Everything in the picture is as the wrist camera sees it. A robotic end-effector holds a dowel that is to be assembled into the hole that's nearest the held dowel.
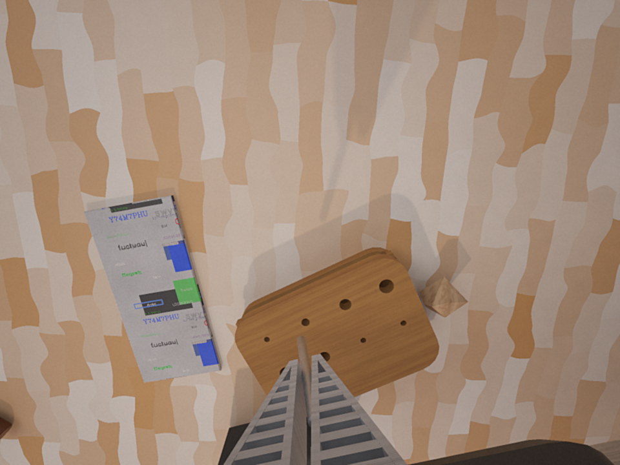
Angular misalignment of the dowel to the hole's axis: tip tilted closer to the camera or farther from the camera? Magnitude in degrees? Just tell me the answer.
Farther, 7°

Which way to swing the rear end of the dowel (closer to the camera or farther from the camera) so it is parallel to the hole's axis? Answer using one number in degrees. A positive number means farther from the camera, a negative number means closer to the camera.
7

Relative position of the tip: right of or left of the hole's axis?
Left

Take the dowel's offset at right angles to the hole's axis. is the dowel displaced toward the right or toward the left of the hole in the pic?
toward the left

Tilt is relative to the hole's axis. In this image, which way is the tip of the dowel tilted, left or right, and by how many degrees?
Left, 6 degrees

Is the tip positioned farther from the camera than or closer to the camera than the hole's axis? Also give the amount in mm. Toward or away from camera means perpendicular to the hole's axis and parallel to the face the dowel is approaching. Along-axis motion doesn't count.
Farther, 0.3 mm
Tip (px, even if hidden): (301, 339)
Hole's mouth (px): (305, 322)
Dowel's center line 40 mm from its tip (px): (309, 389)
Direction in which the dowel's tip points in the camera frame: [-0.10, -0.11, 0.99]
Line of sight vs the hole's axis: 29°
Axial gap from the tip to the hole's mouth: 15.5 mm
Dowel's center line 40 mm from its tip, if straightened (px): (297, 402)
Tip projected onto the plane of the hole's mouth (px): (301, 322)
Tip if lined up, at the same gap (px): (305, 338)
